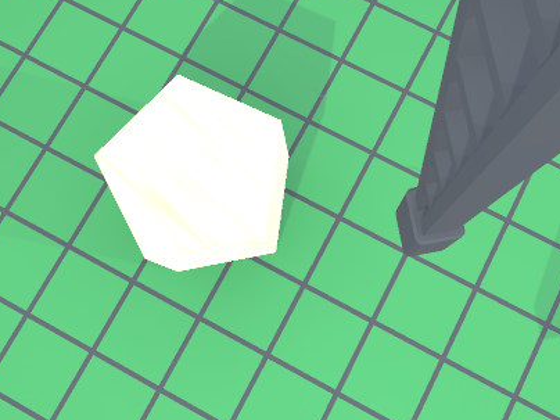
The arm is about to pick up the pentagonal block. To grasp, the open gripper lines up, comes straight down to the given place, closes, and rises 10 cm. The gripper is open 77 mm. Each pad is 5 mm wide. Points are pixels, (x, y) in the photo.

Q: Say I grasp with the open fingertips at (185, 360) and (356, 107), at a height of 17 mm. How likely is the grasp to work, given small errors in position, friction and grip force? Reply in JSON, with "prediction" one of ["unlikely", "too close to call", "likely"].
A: {"prediction": "unlikely"}
